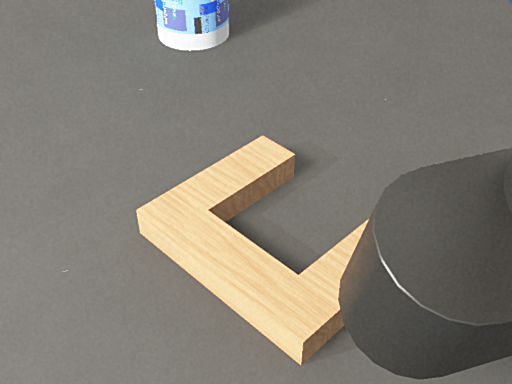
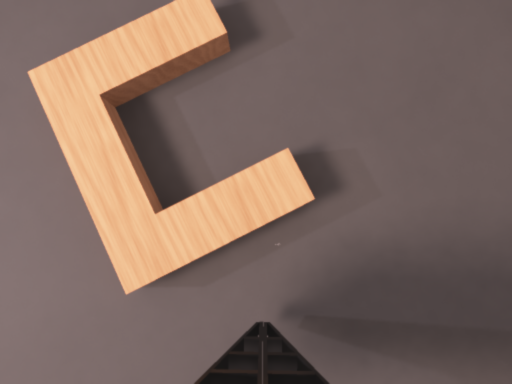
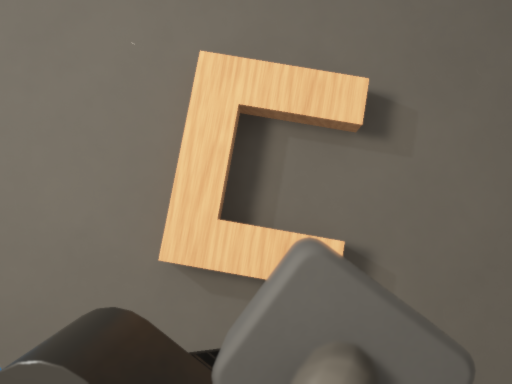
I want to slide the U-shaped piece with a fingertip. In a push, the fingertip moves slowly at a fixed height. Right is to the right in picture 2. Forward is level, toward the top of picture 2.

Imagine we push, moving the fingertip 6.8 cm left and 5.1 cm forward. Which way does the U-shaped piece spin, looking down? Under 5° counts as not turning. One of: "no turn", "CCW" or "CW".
CW
